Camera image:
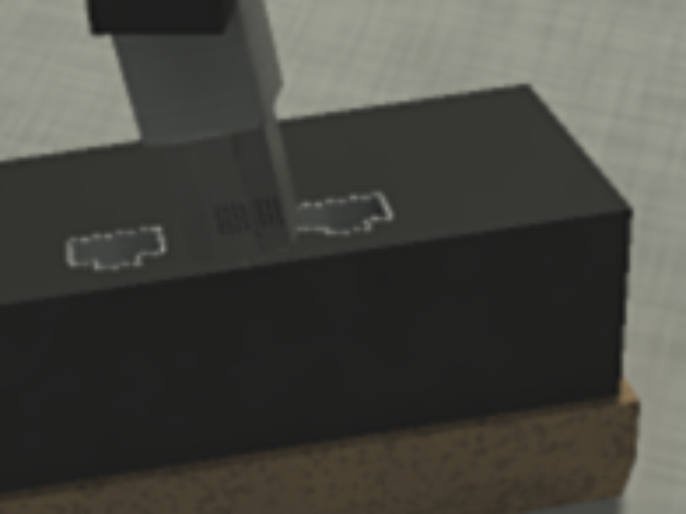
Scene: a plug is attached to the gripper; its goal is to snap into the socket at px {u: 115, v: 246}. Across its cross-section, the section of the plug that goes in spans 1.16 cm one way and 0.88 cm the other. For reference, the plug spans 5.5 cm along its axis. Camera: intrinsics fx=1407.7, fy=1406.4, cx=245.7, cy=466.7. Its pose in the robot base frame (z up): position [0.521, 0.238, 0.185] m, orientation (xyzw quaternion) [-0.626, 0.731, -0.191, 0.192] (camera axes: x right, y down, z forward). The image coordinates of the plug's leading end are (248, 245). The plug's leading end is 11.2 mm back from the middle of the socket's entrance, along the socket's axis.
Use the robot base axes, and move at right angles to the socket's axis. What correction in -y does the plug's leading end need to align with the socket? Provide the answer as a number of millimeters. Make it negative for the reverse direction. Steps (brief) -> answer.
Move right ≈ -16.2 mm, along [-0.01, -1.00, 0.01]
Move away from the camera ≈ 27.3 mm, along [0.92, -0.01, -0.39]
y: -16.2 × -1.0 + 27.3 × -0.01 = 15.9 mm
So: -15.9
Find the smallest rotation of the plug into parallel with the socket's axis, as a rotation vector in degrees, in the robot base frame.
[7, -7, -3]
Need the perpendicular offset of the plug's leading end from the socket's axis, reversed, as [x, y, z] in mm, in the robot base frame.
[25.2, 15.9, -10.8]
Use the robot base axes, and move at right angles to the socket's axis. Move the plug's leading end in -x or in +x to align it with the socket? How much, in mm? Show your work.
Move right ≈ -16.2 mm, along [-0.01, -1.00, 0.01]
Move away from the camera ≈ 27.3 mm, along [0.92, -0.01, -0.39]
x: -16.2 × -0.01 + 27.3 × 0.92 = 25.3 mm
So: +x, 25.3 mm
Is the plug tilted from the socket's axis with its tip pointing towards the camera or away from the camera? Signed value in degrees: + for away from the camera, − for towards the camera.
-7
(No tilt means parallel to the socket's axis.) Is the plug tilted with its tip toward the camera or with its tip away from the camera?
It's tilted 7° with its tip toward the camera.
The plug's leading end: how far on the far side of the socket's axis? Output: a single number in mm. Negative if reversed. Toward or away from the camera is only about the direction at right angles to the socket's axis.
-27.3
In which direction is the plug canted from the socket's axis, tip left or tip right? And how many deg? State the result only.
right, 7°
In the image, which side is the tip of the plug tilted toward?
Right
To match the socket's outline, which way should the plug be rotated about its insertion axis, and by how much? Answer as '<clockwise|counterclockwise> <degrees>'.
counterclockwise 16
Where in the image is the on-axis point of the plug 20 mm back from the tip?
(203, 73)
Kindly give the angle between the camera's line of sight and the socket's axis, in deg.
64°
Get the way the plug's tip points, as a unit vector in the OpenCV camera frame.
[0.24, 0.84, 0.49]
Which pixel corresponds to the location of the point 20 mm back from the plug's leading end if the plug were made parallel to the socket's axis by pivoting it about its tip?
(229, 74)
